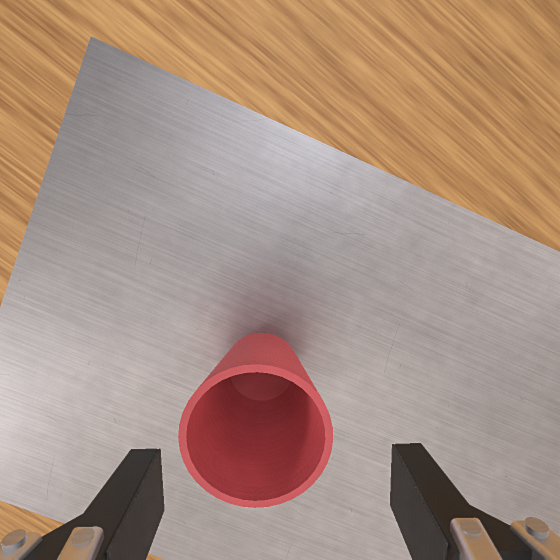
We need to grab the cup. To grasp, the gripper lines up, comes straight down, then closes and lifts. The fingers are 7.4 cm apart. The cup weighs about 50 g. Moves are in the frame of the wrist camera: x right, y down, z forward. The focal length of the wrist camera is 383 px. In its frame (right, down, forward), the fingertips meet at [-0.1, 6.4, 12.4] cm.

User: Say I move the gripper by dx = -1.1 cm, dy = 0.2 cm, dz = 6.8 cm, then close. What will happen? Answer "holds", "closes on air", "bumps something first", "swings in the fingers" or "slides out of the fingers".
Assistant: holds

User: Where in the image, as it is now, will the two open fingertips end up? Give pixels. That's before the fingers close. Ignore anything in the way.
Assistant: [182, 412] and [329, 409]

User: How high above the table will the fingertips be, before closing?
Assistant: 5.7 cm

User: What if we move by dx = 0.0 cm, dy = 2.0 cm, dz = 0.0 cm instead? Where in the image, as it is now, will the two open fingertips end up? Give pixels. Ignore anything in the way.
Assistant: [162, 541] and [390, 536]
